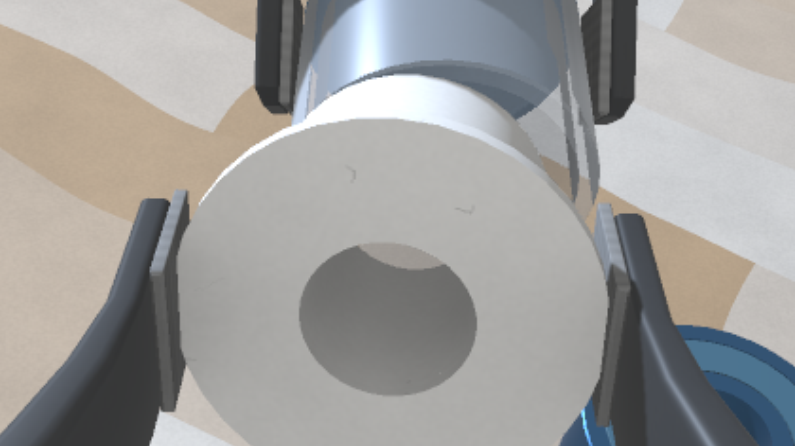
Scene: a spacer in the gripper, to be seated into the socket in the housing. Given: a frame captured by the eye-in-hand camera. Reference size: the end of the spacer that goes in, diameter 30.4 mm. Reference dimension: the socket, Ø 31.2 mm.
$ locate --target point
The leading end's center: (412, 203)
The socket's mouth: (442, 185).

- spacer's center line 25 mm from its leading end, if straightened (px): (409, 384)
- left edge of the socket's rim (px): (306, 185)
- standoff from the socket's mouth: 5 mm
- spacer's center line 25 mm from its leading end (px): (387, 320)

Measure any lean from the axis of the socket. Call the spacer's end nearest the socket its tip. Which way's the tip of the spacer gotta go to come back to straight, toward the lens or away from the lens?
Toward

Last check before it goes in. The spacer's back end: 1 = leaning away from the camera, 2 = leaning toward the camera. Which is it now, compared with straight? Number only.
2
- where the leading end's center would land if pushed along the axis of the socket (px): (412, 172)

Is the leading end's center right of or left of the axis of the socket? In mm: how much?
left, 3 mm
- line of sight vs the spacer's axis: 27°
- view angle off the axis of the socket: 44°
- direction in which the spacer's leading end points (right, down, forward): [0.11, -0.43, 0.90]
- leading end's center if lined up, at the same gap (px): (442, 217)

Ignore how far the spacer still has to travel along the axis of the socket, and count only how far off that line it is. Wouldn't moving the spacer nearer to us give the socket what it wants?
No

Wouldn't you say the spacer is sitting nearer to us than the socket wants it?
Yes
